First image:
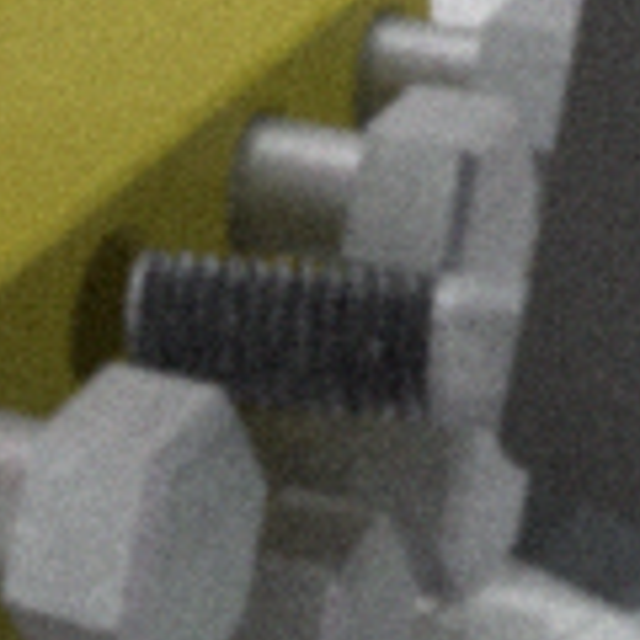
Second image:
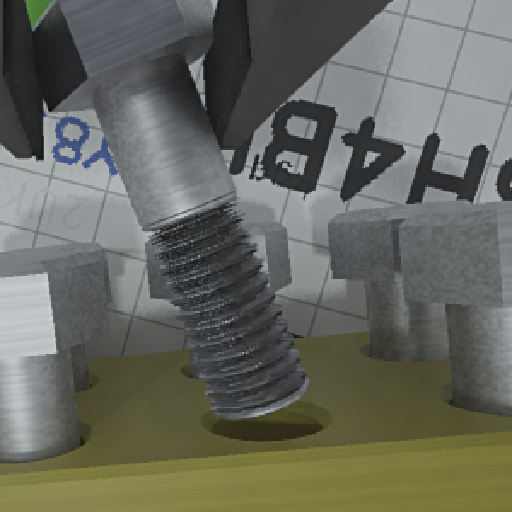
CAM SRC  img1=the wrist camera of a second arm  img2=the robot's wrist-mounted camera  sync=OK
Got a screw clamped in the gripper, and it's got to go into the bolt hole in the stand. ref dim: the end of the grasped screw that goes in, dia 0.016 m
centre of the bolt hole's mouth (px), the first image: (114, 315)
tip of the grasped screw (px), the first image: (139, 322)
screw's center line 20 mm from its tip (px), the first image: (329, 338)
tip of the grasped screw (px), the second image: (261, 399)
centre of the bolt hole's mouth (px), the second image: (264, 418)
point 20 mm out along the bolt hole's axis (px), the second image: (251, 291)
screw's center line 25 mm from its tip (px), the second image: (203, 250)
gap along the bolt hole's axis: 3.0 mm
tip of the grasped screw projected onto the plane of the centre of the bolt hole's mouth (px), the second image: (263, 417)
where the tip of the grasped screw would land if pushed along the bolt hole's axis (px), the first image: (115, 316)
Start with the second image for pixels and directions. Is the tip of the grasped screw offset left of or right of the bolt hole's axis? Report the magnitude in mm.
0.2 mm left
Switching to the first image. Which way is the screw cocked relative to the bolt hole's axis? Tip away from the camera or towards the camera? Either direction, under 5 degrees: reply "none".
towards
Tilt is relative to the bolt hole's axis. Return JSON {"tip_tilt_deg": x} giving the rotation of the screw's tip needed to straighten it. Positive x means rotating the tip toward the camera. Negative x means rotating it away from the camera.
{"tip_tilt_deg": -13}
